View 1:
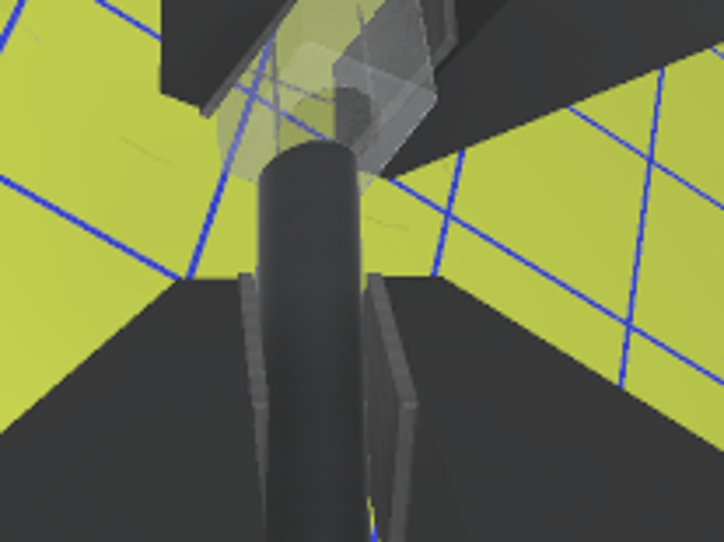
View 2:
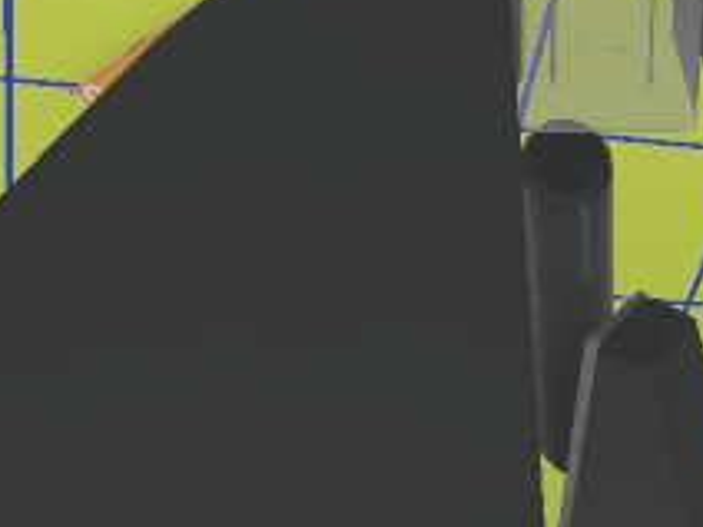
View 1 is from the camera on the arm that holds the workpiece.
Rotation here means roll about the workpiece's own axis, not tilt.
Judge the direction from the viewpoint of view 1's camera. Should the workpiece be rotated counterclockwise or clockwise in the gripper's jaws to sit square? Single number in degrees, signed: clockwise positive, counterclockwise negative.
-28
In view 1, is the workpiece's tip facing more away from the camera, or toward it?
Away
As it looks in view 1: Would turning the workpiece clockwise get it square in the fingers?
No
